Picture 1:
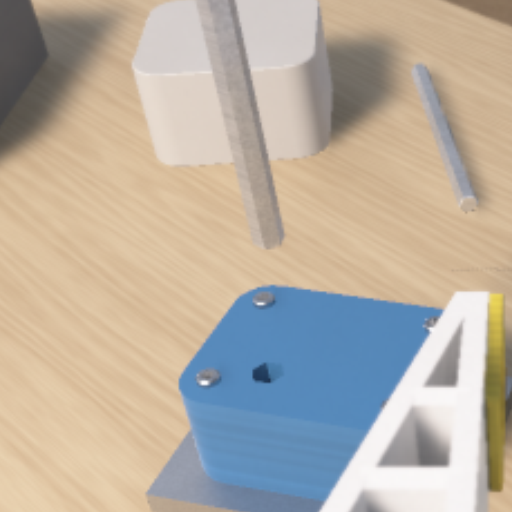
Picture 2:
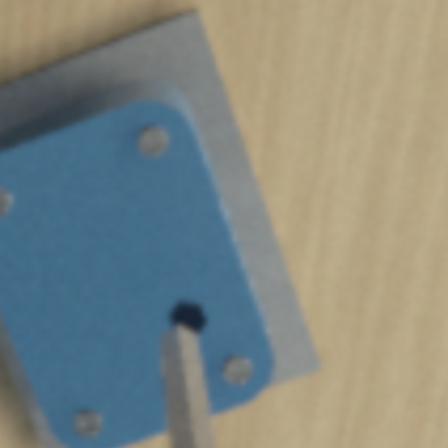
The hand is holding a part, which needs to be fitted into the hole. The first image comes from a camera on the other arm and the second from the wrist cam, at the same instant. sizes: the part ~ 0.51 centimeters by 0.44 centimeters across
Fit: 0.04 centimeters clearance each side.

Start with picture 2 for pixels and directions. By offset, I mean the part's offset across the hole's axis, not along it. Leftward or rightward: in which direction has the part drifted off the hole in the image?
Leftward
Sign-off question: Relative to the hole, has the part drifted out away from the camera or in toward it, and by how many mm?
In toward the camera, 5 mm
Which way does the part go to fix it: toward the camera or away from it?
Away from the camera, 5 mm.
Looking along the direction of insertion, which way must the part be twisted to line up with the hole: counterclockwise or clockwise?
counterclockwise
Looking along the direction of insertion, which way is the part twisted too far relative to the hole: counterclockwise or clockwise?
clockwise
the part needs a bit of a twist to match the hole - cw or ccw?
ccw
